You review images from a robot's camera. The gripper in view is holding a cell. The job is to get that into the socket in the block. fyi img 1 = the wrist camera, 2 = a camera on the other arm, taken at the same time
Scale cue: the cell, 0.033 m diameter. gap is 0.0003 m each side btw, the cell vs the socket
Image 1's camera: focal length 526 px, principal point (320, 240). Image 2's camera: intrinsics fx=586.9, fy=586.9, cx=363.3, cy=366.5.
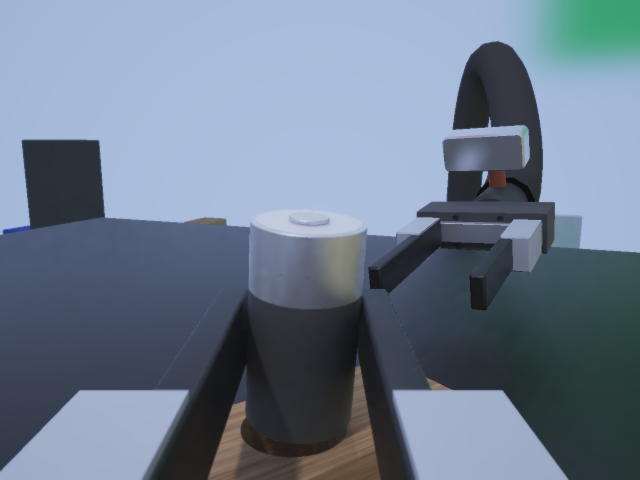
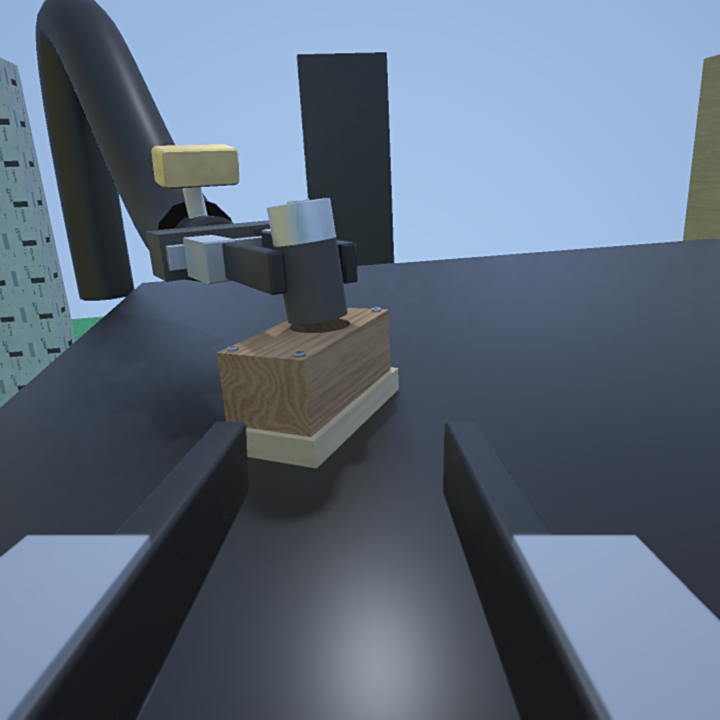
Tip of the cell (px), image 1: (298, 411)
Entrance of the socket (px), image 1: (294, 425)
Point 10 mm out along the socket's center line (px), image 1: (294, 396)
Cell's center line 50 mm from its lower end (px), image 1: (307, 258)
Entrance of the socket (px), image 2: (320, 325)
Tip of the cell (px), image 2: (318, 317)
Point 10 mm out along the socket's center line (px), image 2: (318, 307)
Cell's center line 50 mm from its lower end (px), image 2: (302, 224)
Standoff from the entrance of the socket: 4.5 mm
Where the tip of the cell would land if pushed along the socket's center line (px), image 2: (318, 325)
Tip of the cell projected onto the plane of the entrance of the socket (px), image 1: (298, 424)

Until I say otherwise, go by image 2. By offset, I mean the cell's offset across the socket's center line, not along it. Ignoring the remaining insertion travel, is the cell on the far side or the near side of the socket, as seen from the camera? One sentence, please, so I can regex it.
It is on the near side.

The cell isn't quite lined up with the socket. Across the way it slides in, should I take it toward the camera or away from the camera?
away

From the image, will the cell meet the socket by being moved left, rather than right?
No

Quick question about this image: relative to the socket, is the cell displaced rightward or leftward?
It's displaced leftward.

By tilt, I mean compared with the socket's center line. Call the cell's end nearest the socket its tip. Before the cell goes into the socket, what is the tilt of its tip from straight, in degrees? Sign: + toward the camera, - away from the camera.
+3°

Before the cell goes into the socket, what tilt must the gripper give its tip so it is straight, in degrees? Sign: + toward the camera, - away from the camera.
-3°

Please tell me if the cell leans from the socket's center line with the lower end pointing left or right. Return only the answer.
Right

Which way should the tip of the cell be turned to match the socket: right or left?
Left

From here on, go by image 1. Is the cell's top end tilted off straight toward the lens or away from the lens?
Toward the lens, 5 degrees.

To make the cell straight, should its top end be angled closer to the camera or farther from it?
It should be angled farther from the camera.
